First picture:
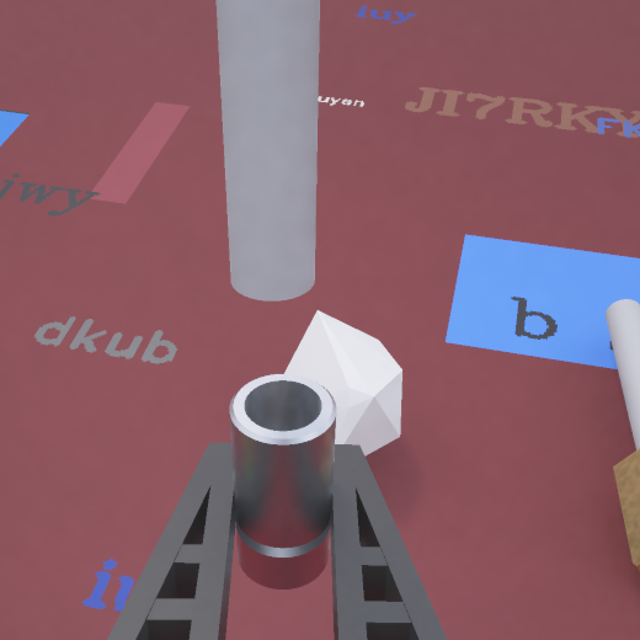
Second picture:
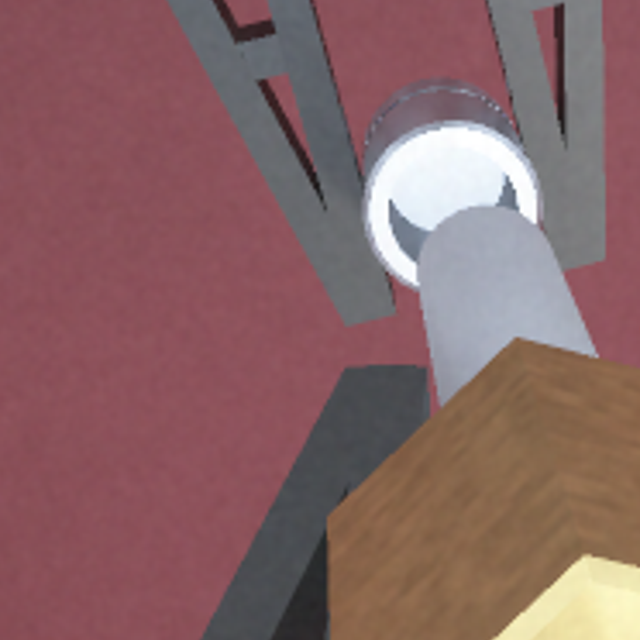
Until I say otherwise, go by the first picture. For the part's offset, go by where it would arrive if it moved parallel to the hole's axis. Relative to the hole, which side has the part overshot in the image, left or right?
Left
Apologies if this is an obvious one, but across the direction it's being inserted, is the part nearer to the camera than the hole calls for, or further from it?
further
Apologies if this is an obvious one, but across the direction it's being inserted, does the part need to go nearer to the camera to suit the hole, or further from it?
nearer
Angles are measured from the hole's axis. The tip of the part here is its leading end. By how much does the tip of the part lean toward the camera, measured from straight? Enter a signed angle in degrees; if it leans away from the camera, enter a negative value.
3°
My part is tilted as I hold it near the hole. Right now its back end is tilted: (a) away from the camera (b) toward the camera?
a
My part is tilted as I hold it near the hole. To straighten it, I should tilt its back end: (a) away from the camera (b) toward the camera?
b
